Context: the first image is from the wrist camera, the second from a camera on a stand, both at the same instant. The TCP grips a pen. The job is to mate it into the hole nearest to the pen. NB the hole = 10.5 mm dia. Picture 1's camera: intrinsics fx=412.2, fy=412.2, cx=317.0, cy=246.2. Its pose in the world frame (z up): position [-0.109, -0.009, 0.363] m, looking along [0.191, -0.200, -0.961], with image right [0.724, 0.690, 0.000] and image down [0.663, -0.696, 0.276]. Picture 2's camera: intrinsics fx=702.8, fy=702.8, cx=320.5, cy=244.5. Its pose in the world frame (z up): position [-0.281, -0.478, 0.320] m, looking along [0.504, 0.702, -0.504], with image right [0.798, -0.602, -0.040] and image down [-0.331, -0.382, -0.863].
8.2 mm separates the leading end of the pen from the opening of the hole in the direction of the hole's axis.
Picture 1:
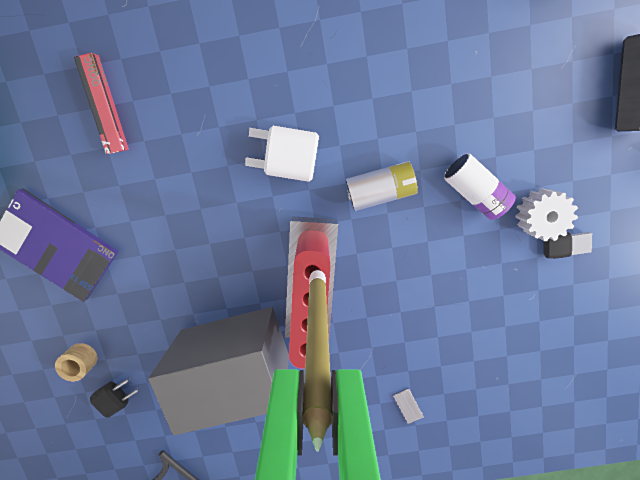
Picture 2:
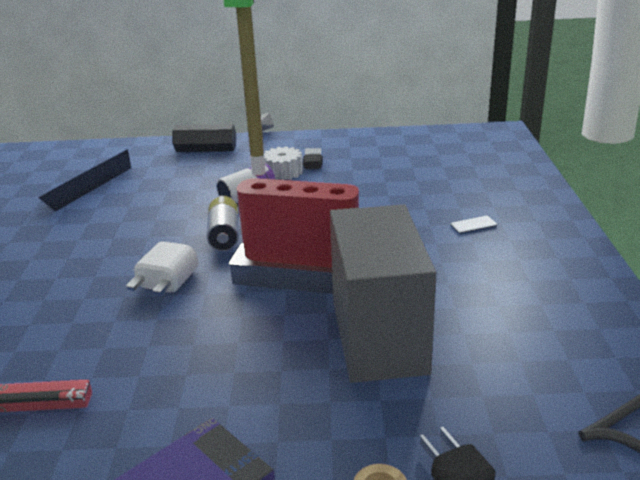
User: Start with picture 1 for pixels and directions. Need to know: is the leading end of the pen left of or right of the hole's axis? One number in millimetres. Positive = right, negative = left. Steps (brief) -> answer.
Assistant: Leading end at (317, 277), hole at (312, 272)
Gap along the axis ≈ 8.2 mm
Pushed straight in, it lands at (317, 273)
Its miss has a component of 5.3 px right
Scale that way ≈ 1.5 px/mm
Offset = 5.3 / 1.5 = 3.5 mm
=> 3.5

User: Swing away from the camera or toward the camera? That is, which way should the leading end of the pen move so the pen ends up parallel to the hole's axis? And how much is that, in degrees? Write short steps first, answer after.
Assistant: If it were straight, the pen would be seen about 20° from end-on
It's seen about 20° from end-on
Its tail end leans 20 - 20 = 0°
=> 0 degrees

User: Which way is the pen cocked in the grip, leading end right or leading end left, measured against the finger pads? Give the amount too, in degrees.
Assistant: 0 degrees

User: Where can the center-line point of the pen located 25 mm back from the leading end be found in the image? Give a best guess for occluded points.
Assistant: (317, 292)

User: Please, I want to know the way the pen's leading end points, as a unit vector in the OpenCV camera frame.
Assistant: [0.00, -0.28, 0.96]

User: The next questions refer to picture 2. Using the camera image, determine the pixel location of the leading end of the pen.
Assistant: (258, 173)

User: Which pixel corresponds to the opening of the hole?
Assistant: (258, 185)

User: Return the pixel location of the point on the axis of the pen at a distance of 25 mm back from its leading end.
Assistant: (255, 140)

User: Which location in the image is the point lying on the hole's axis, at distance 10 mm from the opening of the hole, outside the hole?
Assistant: (257, 173)

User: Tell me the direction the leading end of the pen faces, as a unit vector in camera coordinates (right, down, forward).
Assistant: [0.04, 0.86, 0.50]

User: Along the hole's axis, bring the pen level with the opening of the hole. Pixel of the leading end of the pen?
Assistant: (259, 183)
